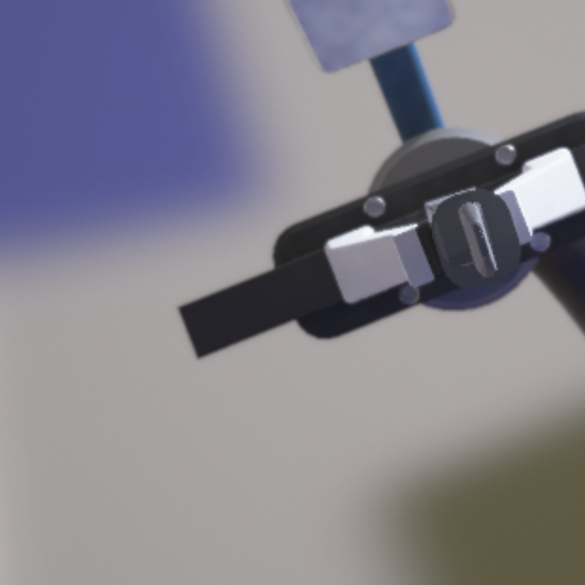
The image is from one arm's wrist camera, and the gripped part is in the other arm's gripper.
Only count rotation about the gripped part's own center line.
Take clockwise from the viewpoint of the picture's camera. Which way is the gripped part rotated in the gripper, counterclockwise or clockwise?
Clockwise

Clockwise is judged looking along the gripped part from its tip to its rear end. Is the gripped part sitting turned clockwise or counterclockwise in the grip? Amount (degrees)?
Clockwise, 4.1°

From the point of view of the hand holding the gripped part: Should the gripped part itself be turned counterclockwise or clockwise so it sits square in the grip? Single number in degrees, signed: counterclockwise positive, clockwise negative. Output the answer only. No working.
-4.1
